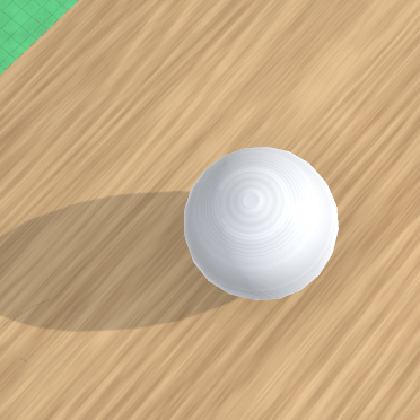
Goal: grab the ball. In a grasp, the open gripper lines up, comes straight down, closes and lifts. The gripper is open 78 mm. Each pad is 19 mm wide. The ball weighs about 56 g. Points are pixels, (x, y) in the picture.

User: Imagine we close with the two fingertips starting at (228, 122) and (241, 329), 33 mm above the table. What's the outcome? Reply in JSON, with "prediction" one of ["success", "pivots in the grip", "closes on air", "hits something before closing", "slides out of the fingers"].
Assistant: {"prediction": "success"}
